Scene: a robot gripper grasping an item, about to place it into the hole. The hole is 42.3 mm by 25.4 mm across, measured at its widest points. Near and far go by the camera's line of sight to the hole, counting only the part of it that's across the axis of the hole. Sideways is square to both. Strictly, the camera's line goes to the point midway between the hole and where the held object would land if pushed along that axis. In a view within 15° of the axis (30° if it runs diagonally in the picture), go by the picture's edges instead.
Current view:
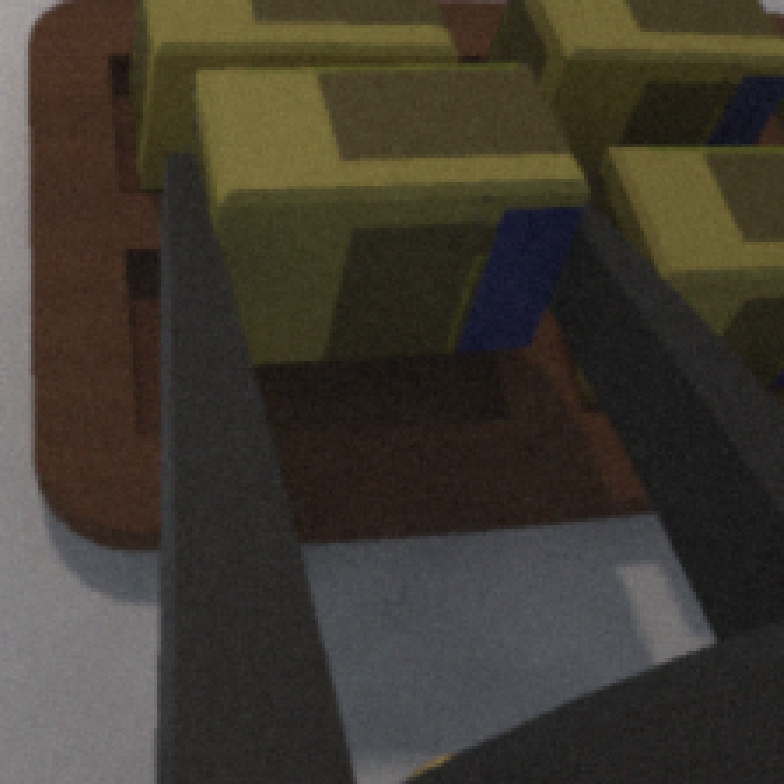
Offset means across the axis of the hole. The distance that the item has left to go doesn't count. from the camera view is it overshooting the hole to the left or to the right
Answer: to the right

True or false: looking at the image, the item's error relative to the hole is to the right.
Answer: True

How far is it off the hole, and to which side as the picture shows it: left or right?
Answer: 2.7 mm to the right

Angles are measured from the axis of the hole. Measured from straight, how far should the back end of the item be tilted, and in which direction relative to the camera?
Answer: 4°, toward the camera

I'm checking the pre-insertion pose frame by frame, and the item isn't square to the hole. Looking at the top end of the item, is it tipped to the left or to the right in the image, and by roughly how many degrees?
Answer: To the left, about 4°

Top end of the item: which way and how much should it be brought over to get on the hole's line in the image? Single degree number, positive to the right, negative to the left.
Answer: 4°

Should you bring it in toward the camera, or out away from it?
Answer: In toward the camera

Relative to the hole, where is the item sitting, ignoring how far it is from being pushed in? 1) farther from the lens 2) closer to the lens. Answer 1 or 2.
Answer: 1
